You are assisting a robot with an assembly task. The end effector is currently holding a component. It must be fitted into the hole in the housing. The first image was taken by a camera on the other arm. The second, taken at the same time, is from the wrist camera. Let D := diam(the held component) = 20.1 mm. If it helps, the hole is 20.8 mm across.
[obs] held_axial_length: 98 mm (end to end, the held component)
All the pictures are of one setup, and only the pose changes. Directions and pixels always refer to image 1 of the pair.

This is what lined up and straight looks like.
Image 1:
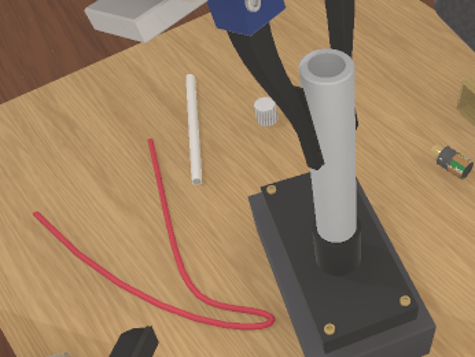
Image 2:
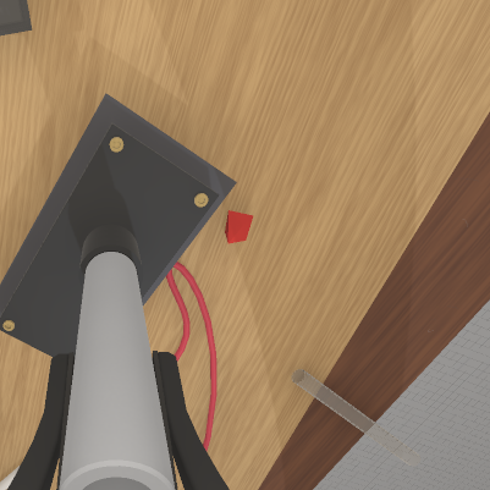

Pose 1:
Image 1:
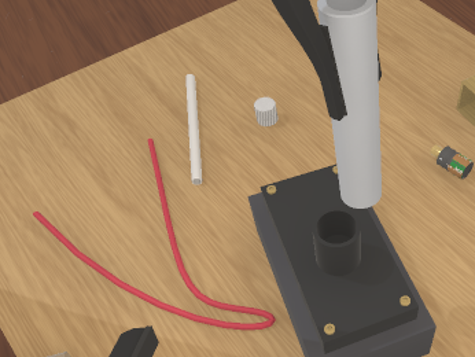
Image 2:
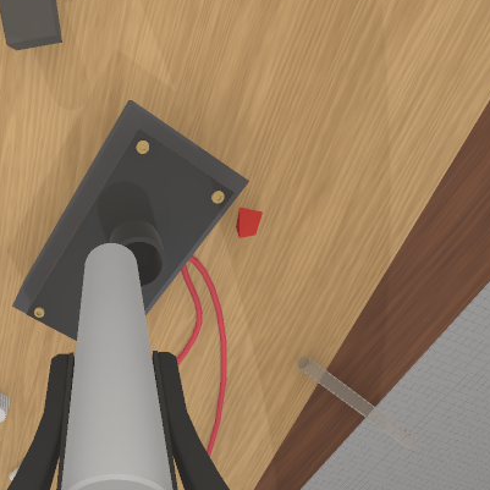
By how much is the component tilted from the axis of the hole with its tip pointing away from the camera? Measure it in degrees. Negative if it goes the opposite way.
-2
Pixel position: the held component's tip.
(361, 192)

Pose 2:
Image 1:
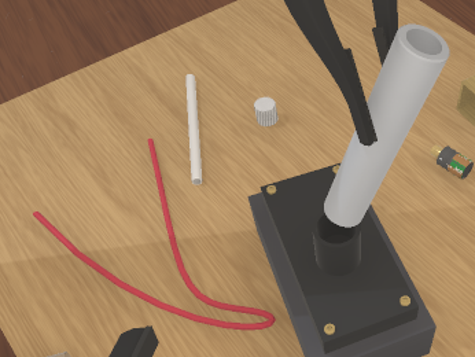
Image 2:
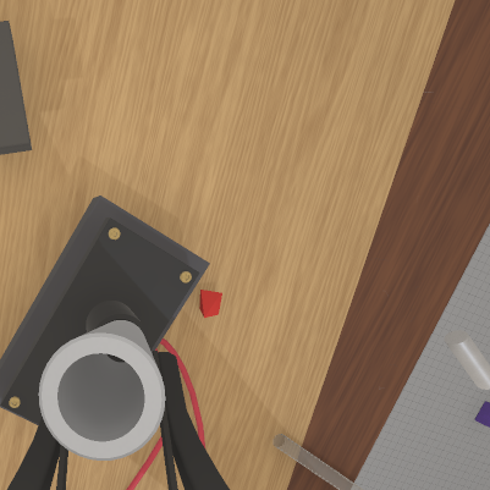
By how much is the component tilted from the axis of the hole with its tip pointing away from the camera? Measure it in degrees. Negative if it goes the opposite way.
0
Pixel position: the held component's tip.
(343, 210)

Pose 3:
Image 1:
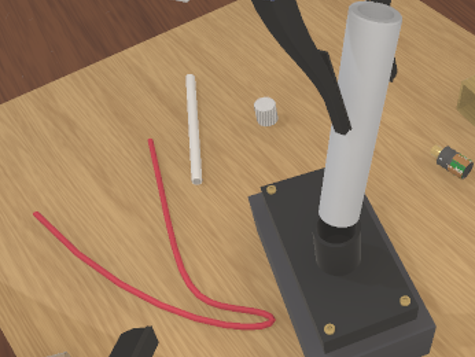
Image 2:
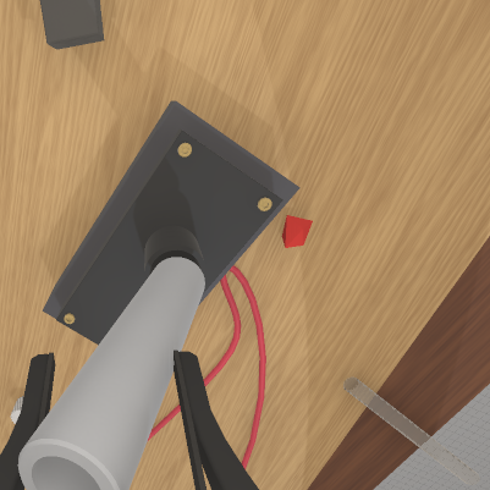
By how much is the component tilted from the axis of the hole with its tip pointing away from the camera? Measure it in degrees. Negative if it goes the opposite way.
-11
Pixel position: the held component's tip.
(339, 213)

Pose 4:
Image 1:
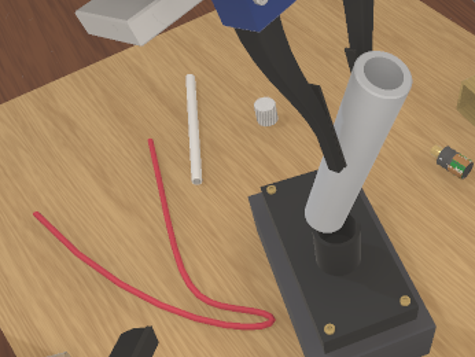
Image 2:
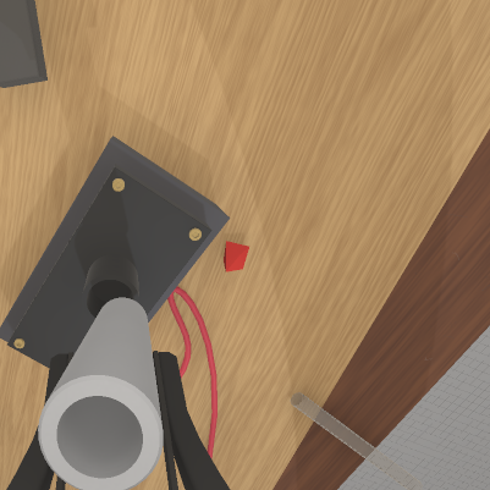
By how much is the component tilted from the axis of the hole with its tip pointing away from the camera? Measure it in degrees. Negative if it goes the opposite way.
10
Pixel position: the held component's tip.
(325, 214)
